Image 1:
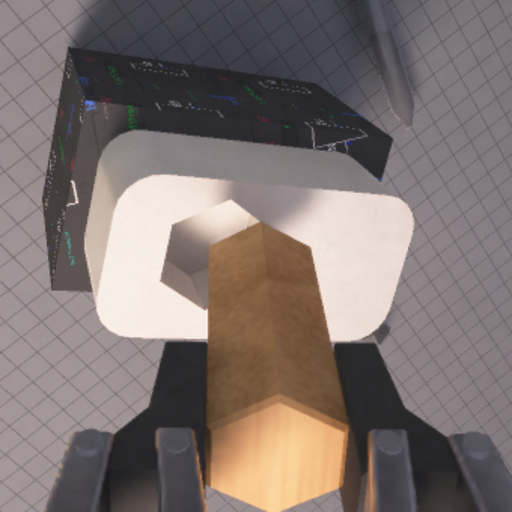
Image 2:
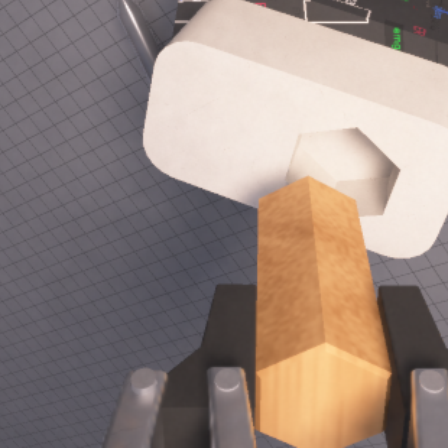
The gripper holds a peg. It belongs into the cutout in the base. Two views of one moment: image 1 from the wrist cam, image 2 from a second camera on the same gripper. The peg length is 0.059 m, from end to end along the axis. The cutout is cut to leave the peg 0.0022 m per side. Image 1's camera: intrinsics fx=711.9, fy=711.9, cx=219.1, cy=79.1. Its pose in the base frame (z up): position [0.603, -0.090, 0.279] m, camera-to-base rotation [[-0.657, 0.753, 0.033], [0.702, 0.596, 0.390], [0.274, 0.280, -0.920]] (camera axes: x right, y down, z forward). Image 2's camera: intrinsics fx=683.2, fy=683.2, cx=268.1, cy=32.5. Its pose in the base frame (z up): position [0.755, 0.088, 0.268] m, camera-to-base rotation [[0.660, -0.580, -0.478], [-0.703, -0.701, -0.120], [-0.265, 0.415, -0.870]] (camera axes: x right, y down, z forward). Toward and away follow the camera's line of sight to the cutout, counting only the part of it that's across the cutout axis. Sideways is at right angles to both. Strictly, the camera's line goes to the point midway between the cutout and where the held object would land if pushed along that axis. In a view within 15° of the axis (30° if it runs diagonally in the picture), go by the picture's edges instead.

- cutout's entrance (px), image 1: (217, 256)
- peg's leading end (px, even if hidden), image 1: (258, 268)
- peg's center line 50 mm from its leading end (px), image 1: (272, 419)
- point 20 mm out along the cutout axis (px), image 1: (238, 294)
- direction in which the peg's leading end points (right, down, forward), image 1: [0.00, -0.36, 0.93]
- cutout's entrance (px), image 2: (341, 175)
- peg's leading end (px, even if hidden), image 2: (305, 220)
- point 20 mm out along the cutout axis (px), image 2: (328, 219)
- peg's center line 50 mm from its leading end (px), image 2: (319, 366)
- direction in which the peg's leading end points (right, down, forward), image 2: [0.00, -0.36, 0.93]
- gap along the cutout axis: 16.8 mm
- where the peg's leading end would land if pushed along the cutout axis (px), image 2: (318, 184)
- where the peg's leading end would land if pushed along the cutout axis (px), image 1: (239, 238)
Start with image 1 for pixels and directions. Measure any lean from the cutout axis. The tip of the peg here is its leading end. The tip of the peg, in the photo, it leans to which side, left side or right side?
right
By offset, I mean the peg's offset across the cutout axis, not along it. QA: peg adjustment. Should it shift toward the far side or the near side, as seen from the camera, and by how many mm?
Far side, 1.2 mm
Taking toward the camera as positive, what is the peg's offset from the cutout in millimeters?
1.2 mm
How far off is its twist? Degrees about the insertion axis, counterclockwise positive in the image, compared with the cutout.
+13
